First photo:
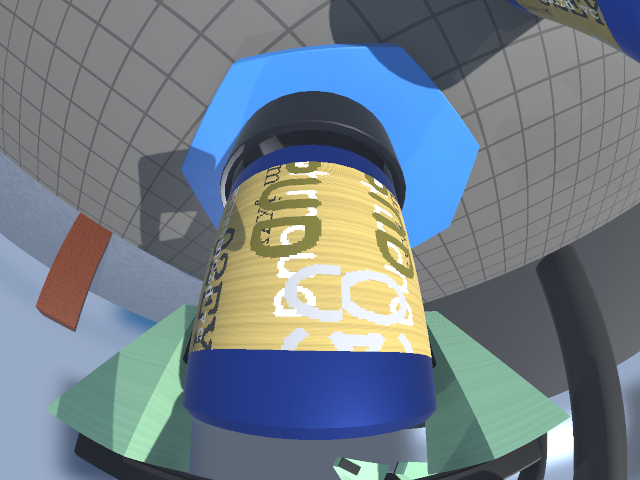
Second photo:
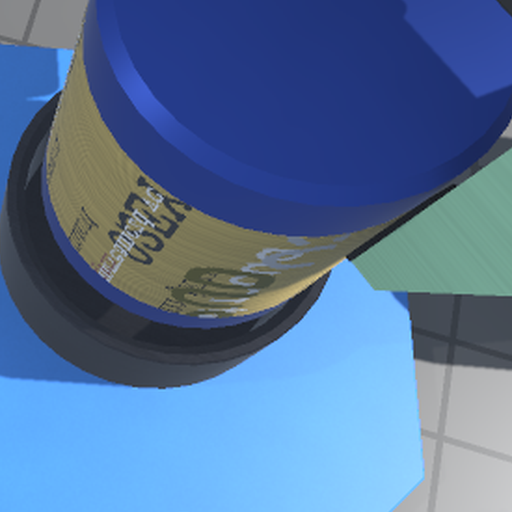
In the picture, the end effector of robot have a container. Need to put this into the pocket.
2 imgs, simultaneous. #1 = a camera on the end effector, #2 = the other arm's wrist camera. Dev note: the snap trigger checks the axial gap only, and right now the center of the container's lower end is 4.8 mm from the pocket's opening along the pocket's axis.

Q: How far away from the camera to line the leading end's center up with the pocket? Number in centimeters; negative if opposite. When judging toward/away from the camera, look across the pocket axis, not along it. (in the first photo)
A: 0.1
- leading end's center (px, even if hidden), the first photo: [312, 213]
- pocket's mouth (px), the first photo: [312, 206]
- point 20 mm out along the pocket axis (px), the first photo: [311, 251]
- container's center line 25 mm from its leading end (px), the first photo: [311, 277]
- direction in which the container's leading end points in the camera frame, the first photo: [0.00, -0.80, 0.60]
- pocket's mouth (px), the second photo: [172, 201]
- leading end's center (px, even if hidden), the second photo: [184, 190]
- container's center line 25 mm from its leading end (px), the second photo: [222, 135]
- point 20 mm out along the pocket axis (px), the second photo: [199, 161]
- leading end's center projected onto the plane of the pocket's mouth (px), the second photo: [177, 200]
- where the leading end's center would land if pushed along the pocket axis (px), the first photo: [313, 203]
